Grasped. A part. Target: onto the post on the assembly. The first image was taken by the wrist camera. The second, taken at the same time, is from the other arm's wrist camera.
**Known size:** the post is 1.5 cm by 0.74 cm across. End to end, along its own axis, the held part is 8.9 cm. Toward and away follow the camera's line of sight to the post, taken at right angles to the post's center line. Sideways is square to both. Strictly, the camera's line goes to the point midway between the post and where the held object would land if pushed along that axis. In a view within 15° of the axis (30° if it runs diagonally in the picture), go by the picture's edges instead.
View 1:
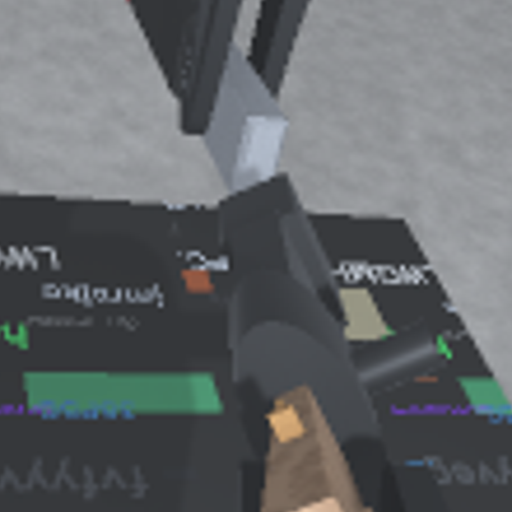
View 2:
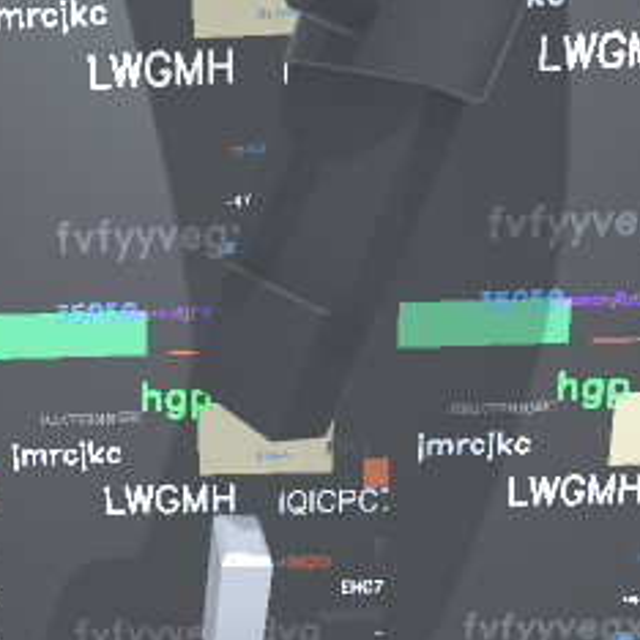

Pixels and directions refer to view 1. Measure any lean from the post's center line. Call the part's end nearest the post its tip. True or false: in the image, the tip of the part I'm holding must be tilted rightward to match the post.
False
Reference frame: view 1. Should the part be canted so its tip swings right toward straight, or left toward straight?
Left
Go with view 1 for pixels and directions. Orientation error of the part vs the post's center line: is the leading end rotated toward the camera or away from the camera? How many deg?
away, 12°
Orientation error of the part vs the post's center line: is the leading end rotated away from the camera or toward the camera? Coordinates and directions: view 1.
away
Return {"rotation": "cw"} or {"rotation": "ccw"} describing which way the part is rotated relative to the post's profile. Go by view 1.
{"rotation": "ccw"}
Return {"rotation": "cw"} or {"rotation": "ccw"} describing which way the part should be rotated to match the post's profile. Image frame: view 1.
{"rotation": "cw"}
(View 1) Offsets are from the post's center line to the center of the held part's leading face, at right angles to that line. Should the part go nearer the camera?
Yes
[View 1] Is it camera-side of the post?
No.
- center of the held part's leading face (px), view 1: [276, 239]
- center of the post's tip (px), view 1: [260, 161]
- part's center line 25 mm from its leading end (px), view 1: [288, 304]
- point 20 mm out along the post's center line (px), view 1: [291, 214]
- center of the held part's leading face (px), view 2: [255, 409]
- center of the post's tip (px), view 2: [242, 534]
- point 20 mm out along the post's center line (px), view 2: [256, 408]
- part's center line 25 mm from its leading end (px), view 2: [315, 242]
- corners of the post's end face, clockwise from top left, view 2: [216, 512], [256, 514], [270, 558], [225, 556]
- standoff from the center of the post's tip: 18.3 mm
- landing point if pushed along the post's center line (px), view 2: [242, 518]
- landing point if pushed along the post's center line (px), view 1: [249, 188]
